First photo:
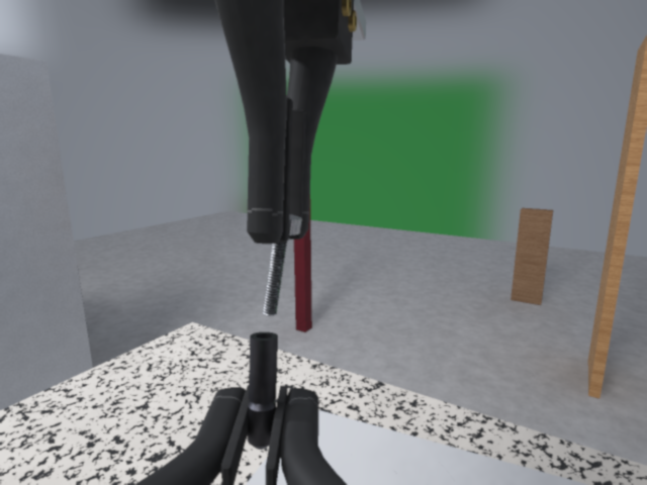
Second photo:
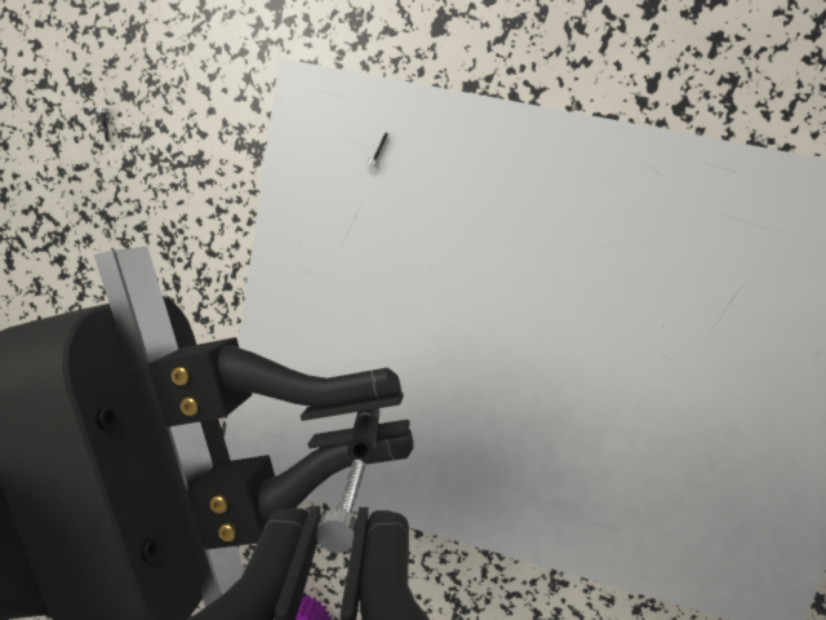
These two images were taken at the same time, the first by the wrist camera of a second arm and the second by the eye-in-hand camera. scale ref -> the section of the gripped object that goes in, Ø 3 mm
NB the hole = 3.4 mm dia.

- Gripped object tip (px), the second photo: (358, 465)
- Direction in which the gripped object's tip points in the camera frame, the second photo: [0.10, -0.32, 0.94]
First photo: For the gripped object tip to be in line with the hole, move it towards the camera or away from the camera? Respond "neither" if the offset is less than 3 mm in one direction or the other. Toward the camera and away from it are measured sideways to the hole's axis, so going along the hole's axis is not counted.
neither
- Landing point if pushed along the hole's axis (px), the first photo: (269, 336)
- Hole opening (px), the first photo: (264, 335)
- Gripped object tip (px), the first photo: (269, 313)
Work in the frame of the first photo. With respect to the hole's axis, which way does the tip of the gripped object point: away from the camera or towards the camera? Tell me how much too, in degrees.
Away, 8°
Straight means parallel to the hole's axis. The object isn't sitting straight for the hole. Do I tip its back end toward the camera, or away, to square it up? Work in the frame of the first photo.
Away
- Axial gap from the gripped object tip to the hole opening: 4.9 mm
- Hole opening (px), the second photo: (360, 450)
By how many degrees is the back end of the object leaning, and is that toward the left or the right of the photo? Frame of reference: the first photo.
6°, toward the right.
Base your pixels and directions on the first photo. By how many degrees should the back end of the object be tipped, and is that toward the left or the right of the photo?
6°, toward the left.
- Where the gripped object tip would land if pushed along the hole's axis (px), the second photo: (360, 454)
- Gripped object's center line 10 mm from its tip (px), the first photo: (276, 267)
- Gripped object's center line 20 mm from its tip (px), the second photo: (336, 533)
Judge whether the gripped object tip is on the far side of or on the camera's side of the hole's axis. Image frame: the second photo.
Far side
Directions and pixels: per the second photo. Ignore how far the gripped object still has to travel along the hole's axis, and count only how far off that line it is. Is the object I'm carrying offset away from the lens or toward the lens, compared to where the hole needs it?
It's offset away from the lens.
